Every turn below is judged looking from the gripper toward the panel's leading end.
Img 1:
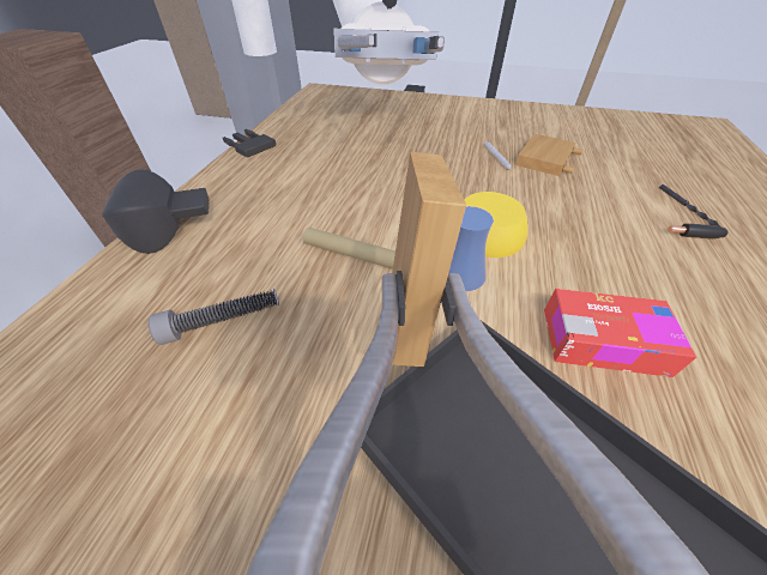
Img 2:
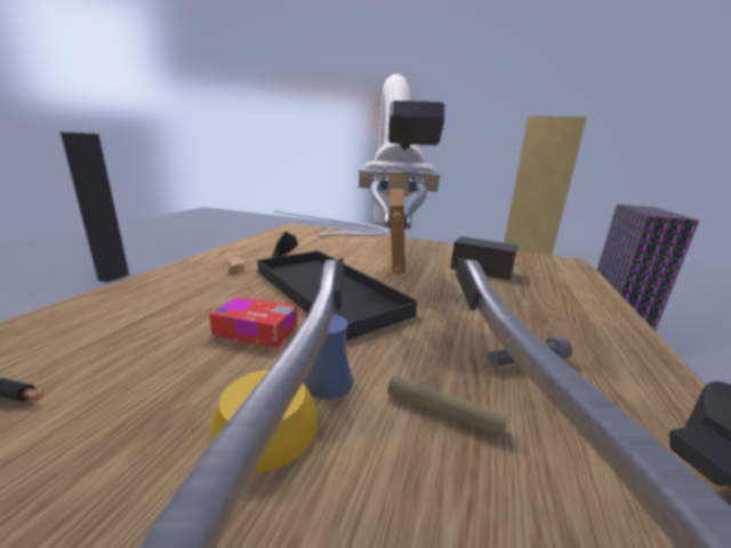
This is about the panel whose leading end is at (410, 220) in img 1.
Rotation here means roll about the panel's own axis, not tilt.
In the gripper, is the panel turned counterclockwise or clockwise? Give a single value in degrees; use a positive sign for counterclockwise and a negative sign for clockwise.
-6
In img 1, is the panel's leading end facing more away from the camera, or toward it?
away
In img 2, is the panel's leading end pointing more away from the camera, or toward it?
toward
